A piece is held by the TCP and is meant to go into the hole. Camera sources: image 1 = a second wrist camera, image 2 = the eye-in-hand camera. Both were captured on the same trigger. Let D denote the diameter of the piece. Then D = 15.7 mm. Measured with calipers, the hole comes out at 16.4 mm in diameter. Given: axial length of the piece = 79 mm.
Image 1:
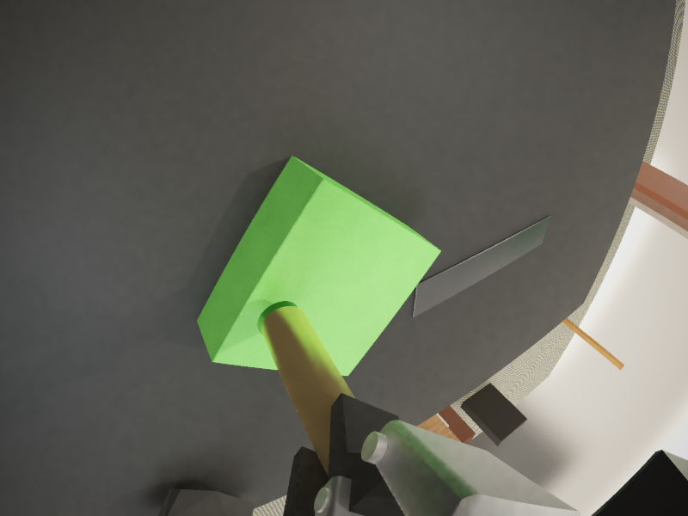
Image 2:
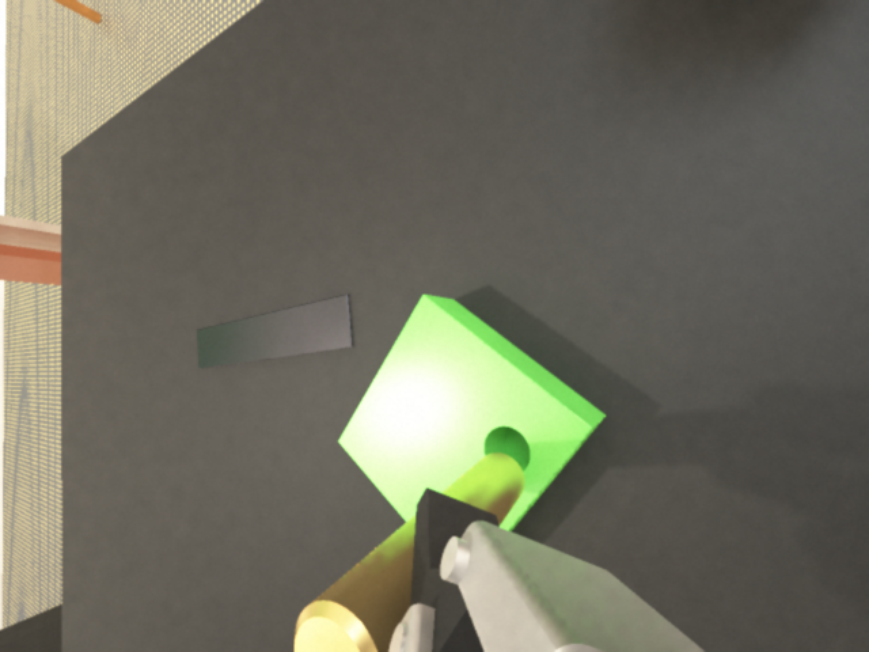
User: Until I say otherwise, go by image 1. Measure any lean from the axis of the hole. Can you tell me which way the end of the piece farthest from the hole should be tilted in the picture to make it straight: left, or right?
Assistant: Right

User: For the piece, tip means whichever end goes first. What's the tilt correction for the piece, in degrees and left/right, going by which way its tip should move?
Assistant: 4° left

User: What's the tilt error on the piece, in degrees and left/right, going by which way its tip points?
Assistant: 4° right

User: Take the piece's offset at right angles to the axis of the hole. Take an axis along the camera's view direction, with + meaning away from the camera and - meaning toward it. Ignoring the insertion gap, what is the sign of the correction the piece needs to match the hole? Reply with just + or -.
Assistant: +

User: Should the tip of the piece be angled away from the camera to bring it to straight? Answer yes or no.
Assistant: no
